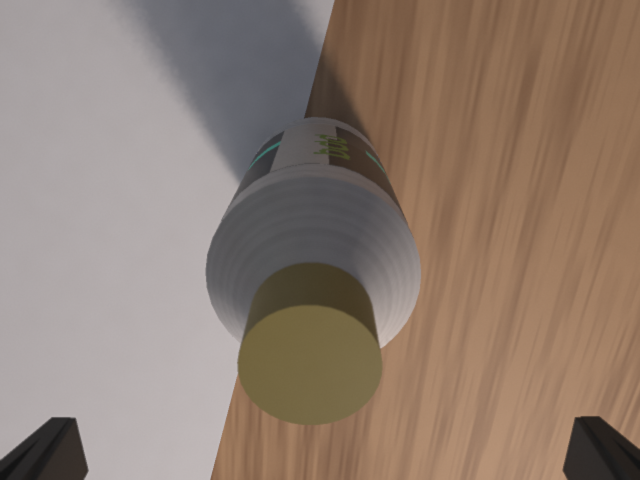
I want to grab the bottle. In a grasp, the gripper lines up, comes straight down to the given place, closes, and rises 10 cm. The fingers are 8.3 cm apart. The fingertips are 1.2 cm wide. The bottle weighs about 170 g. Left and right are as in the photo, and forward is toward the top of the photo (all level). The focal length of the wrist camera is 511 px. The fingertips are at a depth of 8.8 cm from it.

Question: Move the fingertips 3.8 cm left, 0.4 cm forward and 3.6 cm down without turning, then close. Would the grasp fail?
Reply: Yes.

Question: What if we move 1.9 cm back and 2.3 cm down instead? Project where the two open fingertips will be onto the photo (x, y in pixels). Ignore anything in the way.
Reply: (141, 432) and (507, 431)

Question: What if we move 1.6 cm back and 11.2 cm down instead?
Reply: (215, 255) and (431, 255)

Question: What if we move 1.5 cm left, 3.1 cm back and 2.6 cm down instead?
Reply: (91, 460) and (433, 460)

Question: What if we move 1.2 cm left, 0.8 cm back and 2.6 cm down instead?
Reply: (86, 383) and (456, 382)

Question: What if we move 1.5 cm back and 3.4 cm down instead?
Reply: (153, 387) and (494, 387)

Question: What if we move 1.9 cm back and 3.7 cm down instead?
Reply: (160, 390) and (488, 390)
